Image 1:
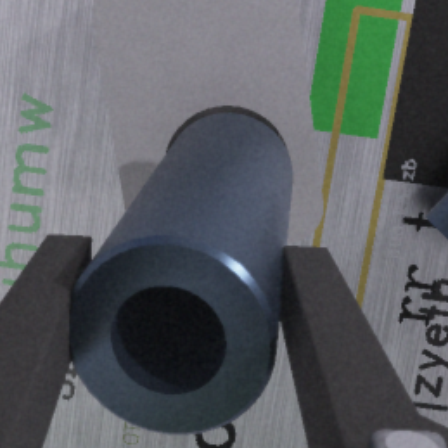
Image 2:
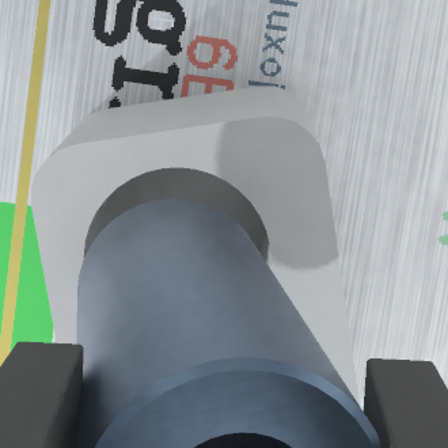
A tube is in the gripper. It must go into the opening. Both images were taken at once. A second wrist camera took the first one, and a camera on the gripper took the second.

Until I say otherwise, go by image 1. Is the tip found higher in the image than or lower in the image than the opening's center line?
higher
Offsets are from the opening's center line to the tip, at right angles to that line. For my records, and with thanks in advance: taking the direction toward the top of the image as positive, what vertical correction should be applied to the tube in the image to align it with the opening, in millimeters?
-1.5 mm
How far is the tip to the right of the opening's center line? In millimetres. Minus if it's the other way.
0.1
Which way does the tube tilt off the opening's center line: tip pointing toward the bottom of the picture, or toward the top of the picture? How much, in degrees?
up, 2 deg
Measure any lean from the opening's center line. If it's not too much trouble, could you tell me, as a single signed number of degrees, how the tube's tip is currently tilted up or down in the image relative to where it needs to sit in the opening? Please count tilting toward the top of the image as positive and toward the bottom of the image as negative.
+2°
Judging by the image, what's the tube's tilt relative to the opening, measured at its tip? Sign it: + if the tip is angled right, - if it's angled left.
8°
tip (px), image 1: (229, 175)
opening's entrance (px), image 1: (227, 167)
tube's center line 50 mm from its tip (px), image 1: (195, 266)
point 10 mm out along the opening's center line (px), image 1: (228, 179)
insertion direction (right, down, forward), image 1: [0.00, -0.16, 0.99]
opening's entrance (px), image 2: (177, 259)
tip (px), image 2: (172, 291)
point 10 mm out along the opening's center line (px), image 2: (173, 277)
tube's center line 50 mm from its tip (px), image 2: (209, 415)
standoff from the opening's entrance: 12.1 mm
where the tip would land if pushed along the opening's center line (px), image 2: (177, 268)
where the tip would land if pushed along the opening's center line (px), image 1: (227, 161)
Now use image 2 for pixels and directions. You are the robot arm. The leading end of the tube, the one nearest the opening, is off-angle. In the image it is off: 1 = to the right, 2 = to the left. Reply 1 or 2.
2
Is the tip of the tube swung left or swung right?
It's swung left.
